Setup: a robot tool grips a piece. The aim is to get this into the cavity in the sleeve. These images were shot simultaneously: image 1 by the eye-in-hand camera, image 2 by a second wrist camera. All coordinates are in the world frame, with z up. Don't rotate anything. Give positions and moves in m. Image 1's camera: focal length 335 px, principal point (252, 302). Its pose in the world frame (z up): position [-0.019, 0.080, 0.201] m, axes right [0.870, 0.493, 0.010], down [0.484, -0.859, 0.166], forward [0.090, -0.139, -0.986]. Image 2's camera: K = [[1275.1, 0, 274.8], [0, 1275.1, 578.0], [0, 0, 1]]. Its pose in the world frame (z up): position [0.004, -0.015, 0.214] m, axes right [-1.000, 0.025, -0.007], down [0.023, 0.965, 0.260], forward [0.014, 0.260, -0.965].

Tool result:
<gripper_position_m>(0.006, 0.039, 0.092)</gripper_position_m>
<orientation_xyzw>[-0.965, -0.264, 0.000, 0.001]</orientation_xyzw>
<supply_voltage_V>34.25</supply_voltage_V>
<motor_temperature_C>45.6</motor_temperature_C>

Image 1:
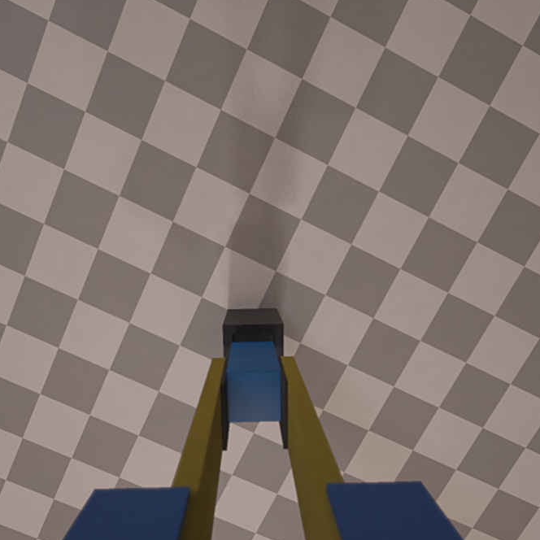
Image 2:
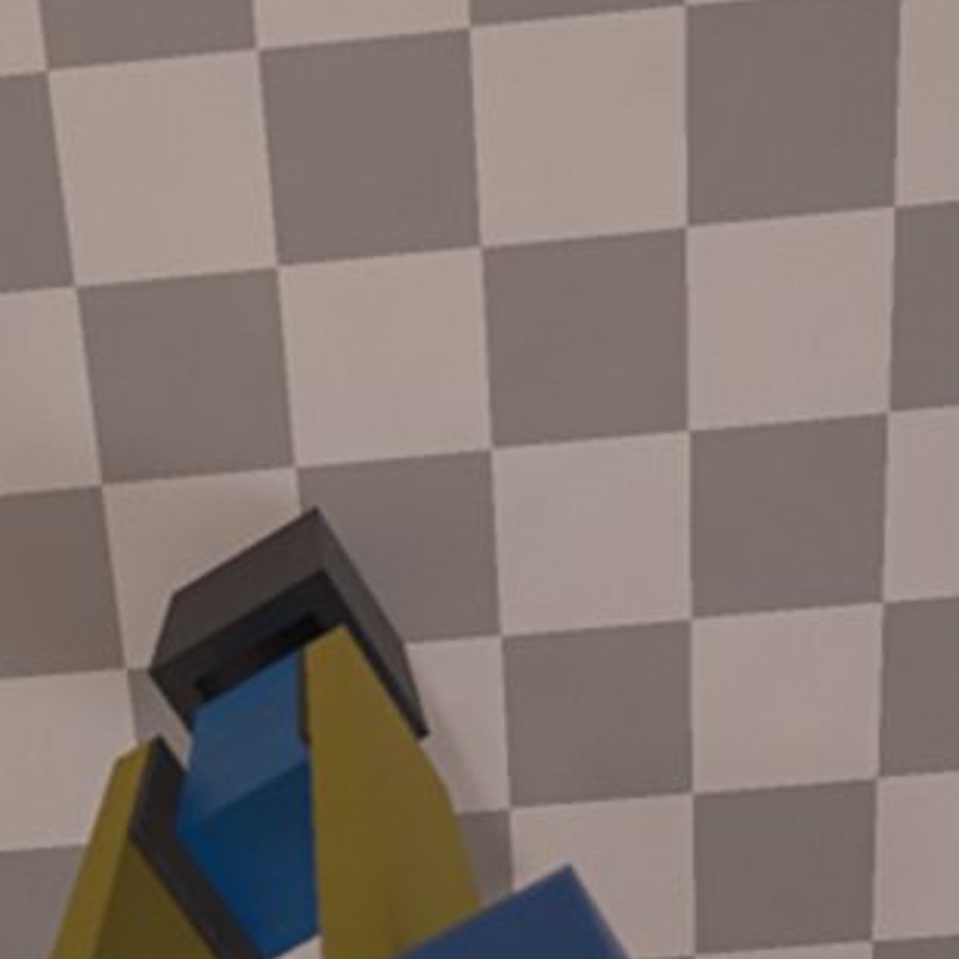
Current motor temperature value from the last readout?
45.6 C
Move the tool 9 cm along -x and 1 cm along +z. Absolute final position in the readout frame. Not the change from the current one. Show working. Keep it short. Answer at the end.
Now at (0.006, 0.039, 0.092)
Move by (-0.090, 0.000, 0.010)
x: 0.006 - 0.090 = -0.084
y: 0.039 + 0.000 = 0.039
z: 0.092 + 0.010 = 0.102
Answer: (-0.084, 0.039, 0.102)
